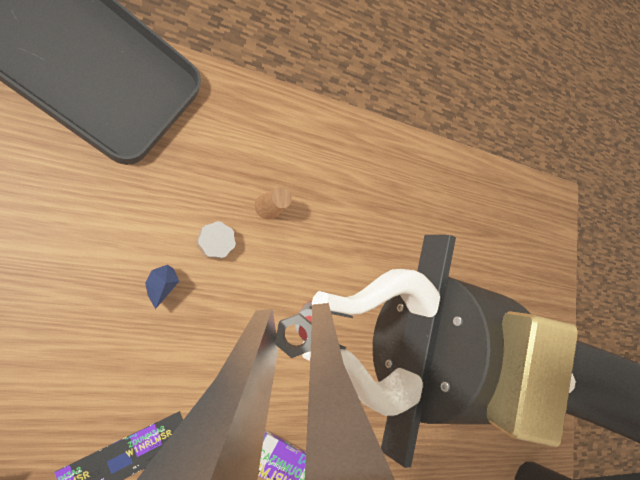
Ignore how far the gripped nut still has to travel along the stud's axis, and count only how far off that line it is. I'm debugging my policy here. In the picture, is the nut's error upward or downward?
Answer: Upward
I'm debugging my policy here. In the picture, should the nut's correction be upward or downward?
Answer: Downward
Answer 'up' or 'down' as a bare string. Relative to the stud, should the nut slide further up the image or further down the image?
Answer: down
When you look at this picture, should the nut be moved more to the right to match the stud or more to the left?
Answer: right
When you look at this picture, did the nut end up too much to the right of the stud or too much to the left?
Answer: left
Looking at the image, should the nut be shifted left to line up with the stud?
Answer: No
